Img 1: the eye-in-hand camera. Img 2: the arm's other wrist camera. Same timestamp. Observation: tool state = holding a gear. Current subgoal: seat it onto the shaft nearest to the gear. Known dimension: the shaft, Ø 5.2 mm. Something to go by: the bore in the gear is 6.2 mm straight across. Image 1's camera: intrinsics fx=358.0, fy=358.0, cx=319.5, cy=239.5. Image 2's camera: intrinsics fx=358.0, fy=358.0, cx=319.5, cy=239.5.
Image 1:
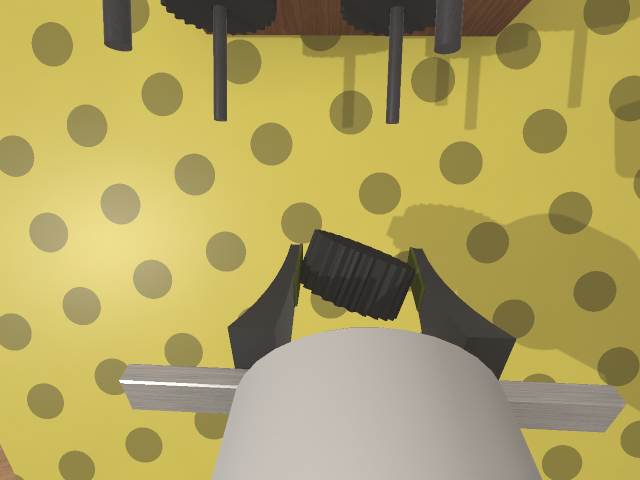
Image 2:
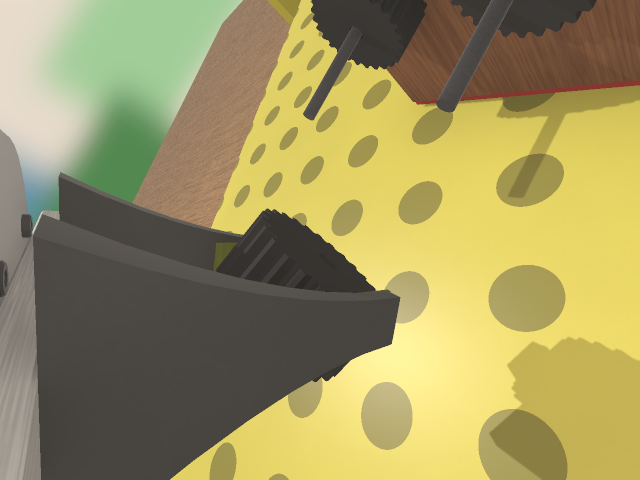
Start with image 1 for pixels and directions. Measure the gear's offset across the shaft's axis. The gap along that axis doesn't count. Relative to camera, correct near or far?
Far
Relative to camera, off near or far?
Near
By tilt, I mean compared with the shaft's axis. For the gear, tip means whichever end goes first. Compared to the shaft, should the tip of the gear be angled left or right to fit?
Left.
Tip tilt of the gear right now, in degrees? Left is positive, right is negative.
-19°
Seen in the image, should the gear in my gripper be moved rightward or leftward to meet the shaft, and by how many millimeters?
Rightward, 9 mm
